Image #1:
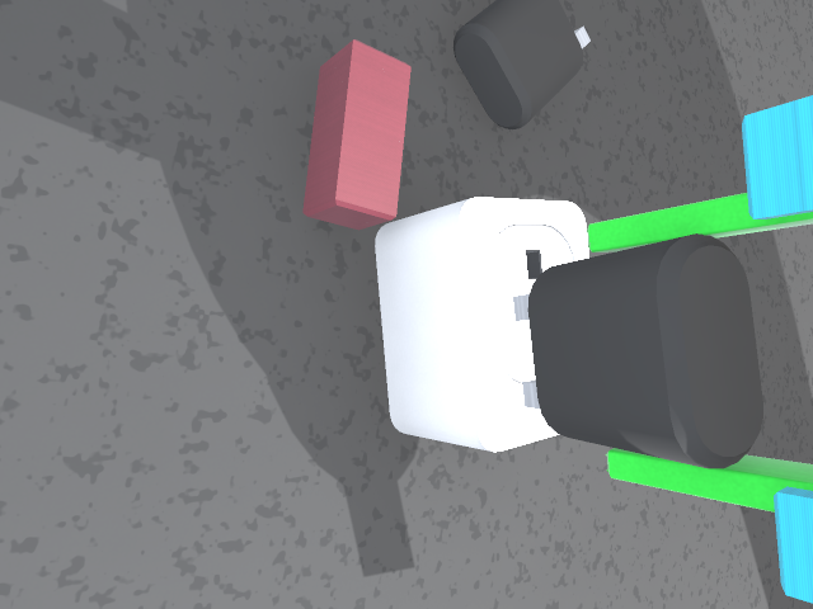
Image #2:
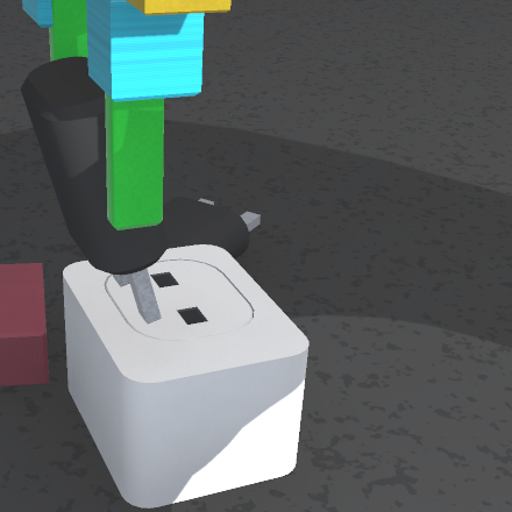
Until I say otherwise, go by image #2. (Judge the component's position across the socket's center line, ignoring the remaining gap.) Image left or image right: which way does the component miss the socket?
Image left
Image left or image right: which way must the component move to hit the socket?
Image right
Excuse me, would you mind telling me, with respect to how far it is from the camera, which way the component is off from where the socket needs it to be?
Too near the camera
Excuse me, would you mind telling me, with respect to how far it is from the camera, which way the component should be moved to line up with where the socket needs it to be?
Farther from the camera
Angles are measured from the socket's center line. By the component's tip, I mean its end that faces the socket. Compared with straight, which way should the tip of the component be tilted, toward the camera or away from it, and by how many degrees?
Toward the camera, 3°
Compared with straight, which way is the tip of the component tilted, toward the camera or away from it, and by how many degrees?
Away from the camera, 3°
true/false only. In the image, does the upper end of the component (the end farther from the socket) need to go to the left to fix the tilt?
false
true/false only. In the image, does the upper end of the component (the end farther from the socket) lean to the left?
true
